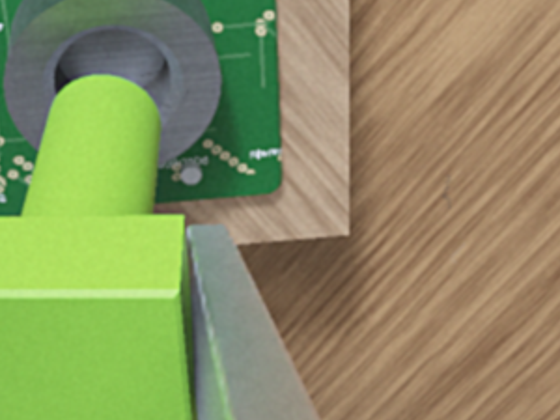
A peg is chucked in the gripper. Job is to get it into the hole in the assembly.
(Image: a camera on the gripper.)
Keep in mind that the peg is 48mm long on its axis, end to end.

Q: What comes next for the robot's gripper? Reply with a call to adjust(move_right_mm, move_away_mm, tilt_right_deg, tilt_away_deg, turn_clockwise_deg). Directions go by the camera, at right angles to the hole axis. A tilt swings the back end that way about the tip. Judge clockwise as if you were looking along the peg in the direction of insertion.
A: adjust(1.2, -0.6, 7, 0, 0)

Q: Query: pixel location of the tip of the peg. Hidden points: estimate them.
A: (105, 123)

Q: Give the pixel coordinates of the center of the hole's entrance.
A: (112, 86)

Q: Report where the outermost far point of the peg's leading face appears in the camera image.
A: (106, 169)

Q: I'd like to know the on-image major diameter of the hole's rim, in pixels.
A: 118

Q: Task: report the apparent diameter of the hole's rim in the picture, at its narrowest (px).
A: 100

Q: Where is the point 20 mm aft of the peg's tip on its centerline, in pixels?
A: (87, 215)

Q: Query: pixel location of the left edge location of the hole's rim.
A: (53, 87)

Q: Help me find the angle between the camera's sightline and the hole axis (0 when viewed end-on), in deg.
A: 33.3

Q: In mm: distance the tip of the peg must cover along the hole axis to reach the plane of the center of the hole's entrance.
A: 9 mm

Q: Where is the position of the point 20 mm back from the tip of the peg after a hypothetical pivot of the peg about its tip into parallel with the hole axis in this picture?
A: (106, 216)

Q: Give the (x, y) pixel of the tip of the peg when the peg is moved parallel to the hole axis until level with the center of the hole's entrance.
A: (104, 89)
